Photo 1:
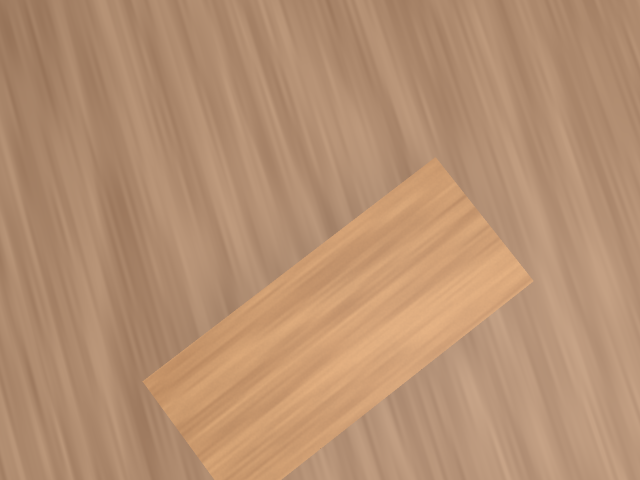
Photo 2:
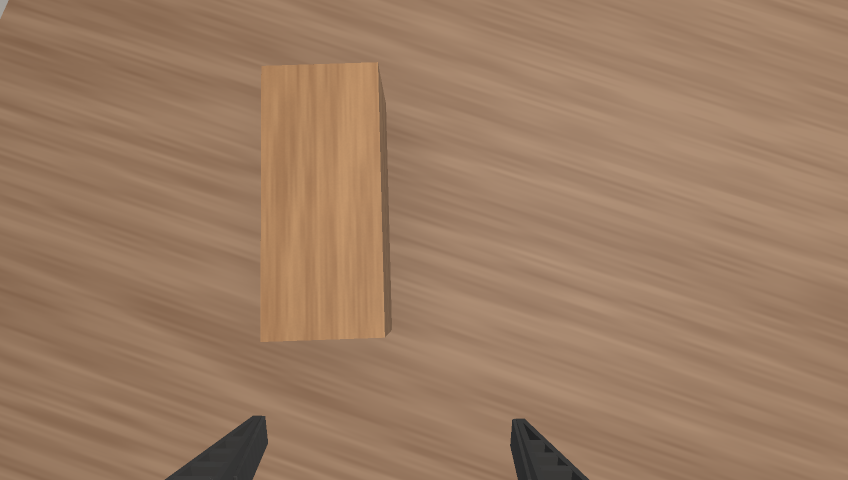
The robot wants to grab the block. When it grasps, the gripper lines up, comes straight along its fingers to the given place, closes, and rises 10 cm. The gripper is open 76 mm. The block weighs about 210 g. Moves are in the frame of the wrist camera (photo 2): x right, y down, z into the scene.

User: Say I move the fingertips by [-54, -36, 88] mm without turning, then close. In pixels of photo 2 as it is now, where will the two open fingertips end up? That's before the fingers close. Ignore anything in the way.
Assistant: [213, 286] and [368, 287]

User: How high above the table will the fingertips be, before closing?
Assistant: 26 mm

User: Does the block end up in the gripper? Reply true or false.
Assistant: false
